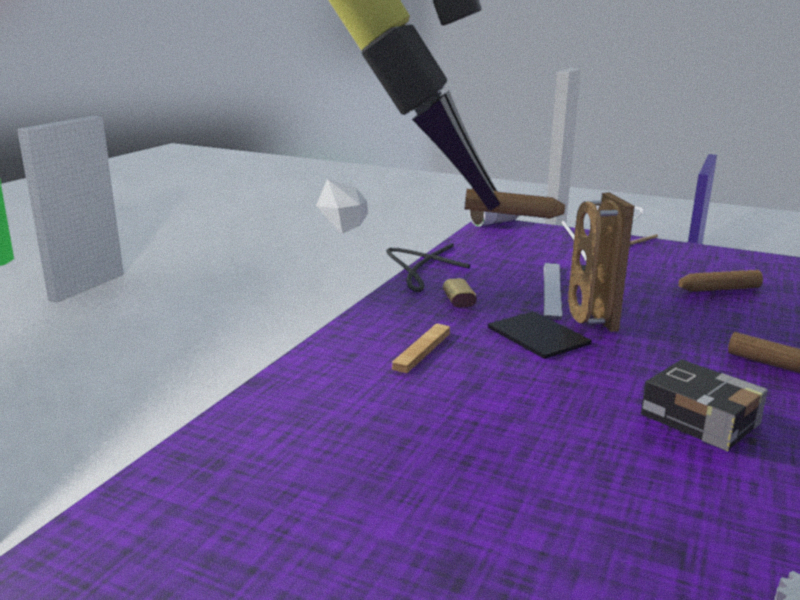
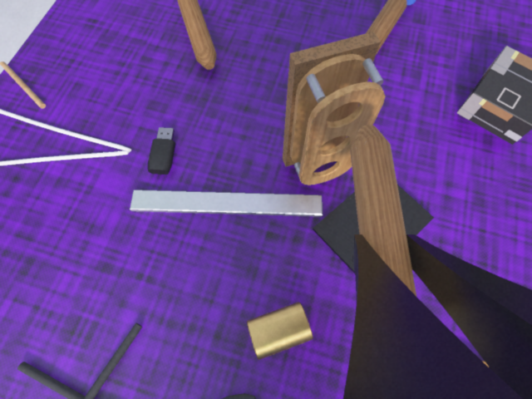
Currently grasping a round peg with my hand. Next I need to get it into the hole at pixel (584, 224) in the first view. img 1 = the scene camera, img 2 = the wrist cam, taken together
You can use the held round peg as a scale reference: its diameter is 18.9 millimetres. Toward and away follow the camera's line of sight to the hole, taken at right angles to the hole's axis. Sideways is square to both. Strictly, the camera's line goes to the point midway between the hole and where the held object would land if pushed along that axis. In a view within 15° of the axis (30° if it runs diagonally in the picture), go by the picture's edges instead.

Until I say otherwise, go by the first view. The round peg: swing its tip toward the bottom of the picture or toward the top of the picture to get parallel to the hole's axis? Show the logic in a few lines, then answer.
Tip at (564, 209)
50 mm back along its center line: (506, 203)
If it were straight, that would be at (509, 211)
The difference has a component of 9.0 px toward the top of the picture
At about 1.17 px/mm, that's 9.0 / 1.17 = 7.7 mm
Its back end leans asin(7.7 / 50) = 9° that way, so its tip points toward the bottom of the picture
So: up

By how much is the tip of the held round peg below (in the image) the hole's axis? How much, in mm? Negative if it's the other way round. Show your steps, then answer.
Tip at (564, 209), hole at (584, 224)
Gap along the axis ≈ 20.0 mm
Pushed straight in, it lands at (586, 208)
Its miss has a component of 16.0 px toward the top of the picture
Scale that way ≈ 1.16 px/mm
Offset = 16.0 / 1.16 = 13.8 mm
So: -13.8

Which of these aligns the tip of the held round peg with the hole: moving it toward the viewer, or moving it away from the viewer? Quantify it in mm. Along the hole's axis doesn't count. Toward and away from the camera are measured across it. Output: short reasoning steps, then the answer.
The first view: tip at (564, 209), hole at (584, 224)
The second view: tip at (367, 129), hole at (344, 115)
Let g be the gap along the axis, d the offset away from the first view's camera, and s the offset downward in the first view
s ≈ -13.9 mm
In the first view it looks 16.3 mm out along the axis: 0.91 g + 0.4 d = 16.3
In the second view it looks 6.6 mm across the axis (right is positive): -0.99 d - 0.15 s = 6.6
Solving: g = 19.9 mm, d = -4.6 mm
So: 4.6 mm away

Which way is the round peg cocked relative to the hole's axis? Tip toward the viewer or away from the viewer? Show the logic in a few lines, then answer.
If it were straight, the round peg would be seen about 68° from end-on
It's seen about 85° from end-on
Its back end leans 85 - 68 = 17° away from the viewer, so its tip points toward the viewer
So: toward

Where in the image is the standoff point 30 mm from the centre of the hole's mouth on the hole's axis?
(552, 226)

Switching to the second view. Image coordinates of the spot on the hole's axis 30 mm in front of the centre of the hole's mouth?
(367, 161)

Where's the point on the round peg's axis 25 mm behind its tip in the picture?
(373, 174)

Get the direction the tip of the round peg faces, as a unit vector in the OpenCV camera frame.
[0.00, -0.90, 0.44]

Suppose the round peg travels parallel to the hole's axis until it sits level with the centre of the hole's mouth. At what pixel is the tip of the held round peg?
(351, 98)

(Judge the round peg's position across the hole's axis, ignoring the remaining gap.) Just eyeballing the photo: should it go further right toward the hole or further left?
It should go further left.
